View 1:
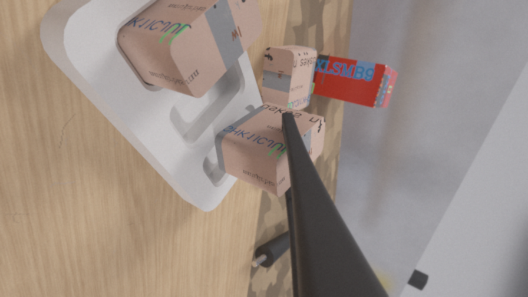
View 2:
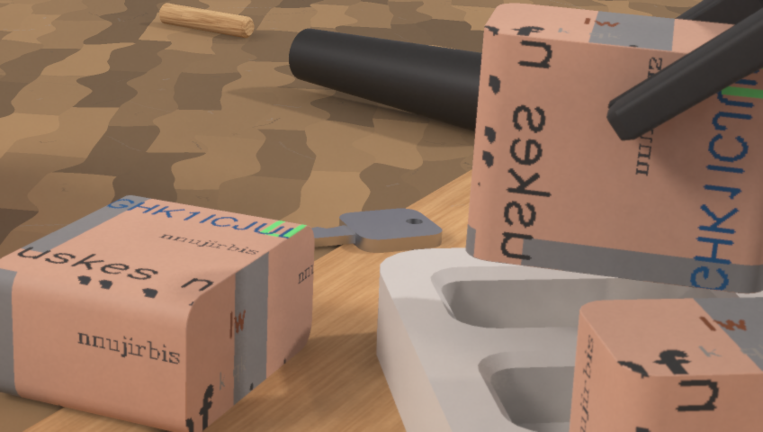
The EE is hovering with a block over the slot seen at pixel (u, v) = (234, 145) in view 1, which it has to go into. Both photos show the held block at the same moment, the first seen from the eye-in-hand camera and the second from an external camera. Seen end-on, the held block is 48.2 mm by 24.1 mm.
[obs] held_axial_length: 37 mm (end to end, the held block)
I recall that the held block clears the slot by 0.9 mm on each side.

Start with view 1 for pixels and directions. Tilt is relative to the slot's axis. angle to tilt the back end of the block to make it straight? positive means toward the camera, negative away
-2°
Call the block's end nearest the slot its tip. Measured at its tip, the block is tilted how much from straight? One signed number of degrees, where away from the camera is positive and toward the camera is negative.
+2°
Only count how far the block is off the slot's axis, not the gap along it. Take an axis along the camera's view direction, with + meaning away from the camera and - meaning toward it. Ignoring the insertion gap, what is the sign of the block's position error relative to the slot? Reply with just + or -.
-
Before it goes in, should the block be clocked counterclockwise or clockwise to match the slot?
counterclockwise
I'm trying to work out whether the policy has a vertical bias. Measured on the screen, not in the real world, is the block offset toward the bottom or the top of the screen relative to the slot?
Top
